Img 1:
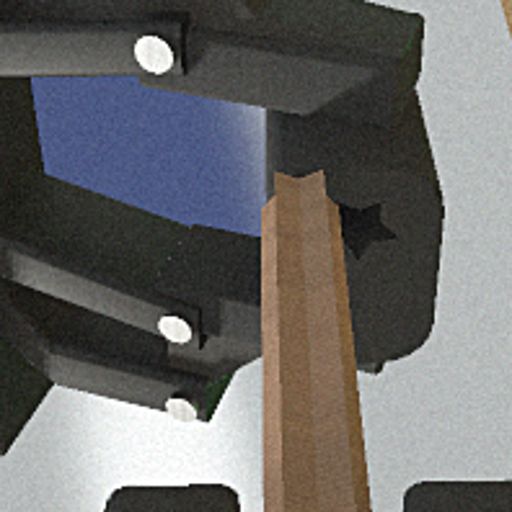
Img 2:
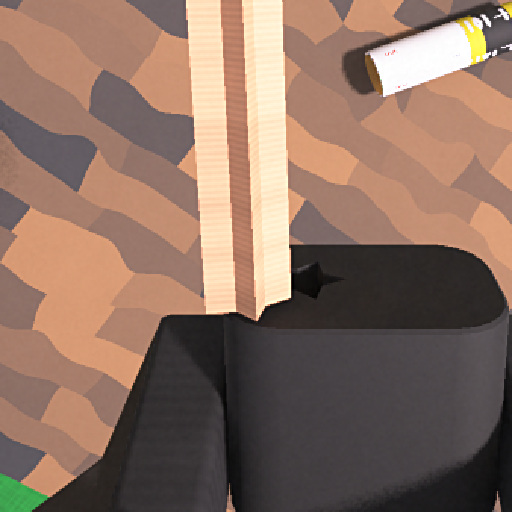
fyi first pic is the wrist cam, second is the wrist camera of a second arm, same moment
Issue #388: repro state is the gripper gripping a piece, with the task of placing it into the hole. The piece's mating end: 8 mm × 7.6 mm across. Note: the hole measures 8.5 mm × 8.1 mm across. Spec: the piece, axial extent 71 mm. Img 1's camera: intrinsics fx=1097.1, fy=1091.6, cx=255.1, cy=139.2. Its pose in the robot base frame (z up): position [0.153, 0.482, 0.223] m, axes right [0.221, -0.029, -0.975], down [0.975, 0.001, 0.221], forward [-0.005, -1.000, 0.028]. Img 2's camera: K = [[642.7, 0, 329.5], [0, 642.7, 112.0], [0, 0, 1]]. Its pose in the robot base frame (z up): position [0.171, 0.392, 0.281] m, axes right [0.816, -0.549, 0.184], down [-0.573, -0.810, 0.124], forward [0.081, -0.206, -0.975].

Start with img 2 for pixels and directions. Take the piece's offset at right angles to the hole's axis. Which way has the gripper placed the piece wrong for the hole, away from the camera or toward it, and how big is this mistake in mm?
Toward the camera, 5.9 mm.

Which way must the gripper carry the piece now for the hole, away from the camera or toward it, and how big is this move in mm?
Away from the camera, 5.9 mm.
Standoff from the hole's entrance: 1.1 mm
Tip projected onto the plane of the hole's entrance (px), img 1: (298, 190)
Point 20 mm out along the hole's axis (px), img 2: (301, 90)
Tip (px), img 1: (299, 196)
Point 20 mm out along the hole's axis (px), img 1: (377, 364)

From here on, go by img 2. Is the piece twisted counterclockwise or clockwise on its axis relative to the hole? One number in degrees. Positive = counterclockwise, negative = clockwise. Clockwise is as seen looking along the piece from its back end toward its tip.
1
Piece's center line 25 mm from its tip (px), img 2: (233, 34)

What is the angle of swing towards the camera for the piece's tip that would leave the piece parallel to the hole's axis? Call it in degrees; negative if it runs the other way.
0
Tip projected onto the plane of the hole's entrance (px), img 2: (246, 311)
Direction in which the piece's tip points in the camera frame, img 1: [0.00, -0.54, 0.84]
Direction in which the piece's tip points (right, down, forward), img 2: [0.01, 0.97, 0.22]
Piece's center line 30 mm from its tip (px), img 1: (312, 415)
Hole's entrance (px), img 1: (359, 228)
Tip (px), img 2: (246, 300)
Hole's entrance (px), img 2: (303, 279)
